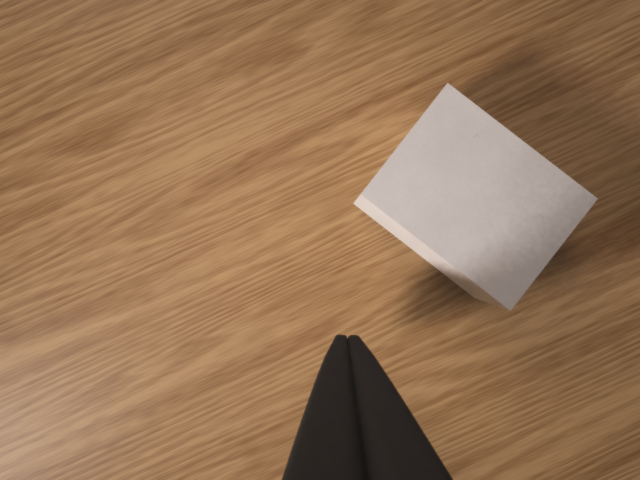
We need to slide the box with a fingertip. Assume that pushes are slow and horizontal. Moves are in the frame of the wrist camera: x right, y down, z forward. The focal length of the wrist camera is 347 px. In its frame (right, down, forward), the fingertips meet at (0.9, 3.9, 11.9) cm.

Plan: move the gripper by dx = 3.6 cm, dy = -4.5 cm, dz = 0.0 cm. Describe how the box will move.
It slides along with almost no turn.

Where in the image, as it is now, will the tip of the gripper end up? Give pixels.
(450, 223)

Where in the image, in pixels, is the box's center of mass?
(462, 201)

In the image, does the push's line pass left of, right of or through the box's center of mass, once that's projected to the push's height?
Through it
